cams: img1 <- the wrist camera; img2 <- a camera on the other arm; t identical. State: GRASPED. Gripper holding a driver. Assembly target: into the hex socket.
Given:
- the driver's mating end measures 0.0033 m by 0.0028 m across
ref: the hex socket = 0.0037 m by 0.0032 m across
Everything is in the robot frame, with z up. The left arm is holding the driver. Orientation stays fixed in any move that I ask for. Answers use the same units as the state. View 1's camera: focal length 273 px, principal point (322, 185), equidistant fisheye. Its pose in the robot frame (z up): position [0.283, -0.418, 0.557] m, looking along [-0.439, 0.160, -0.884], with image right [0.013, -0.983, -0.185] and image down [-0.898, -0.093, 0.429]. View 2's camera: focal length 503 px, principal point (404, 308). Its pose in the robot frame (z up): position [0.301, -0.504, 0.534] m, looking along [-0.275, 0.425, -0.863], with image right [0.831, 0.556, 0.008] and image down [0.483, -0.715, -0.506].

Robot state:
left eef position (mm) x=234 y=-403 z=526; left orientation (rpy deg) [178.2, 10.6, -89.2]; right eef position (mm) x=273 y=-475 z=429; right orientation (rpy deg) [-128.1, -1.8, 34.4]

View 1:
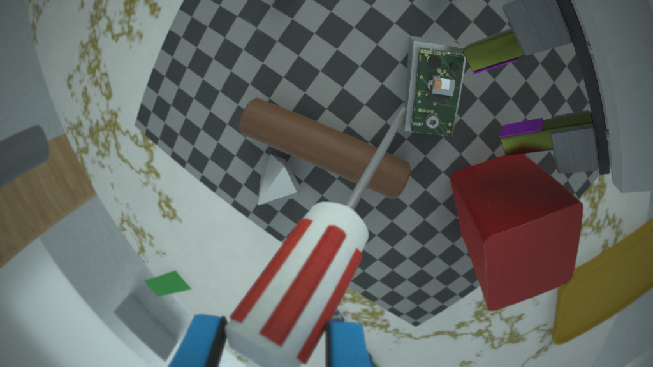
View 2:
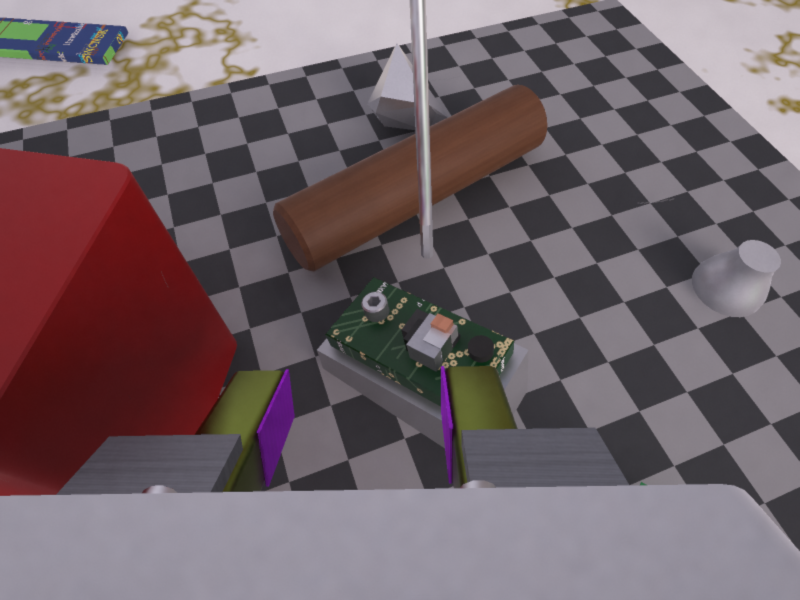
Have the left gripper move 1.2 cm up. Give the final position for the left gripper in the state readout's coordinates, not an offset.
x=234 y=-403 z=538
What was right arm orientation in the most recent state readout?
[-128.1, -1.8, 34.4]
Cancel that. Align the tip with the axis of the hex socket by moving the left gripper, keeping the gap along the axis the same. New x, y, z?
x=227 y=-420 z=525
